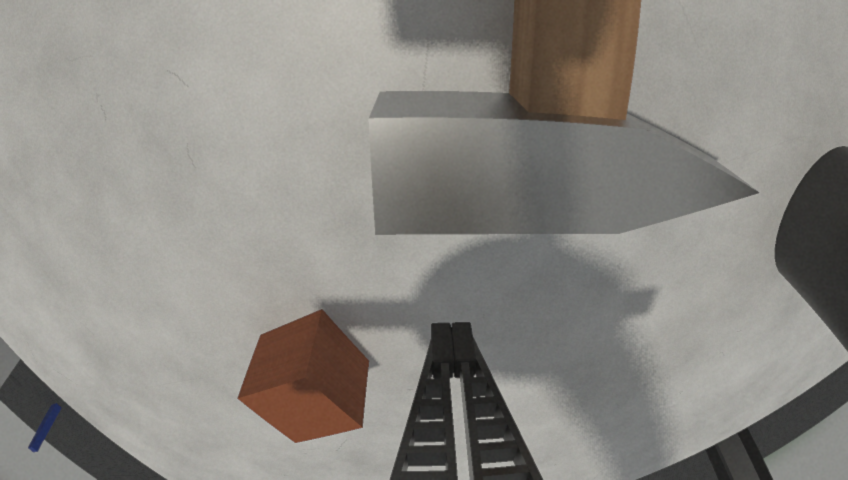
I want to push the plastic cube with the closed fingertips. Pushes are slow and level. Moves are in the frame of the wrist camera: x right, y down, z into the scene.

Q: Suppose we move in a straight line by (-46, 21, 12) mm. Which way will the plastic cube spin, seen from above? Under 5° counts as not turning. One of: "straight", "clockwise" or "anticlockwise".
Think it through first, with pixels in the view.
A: The push goes from (450, 331) to (330, 374).
In the view, it goes mostly left.
The center of mass is at (307, 379).
The push's line passes through the center of mass.
Pushing left, through the center of mass, slides it with almost no turn.
Answer: straight
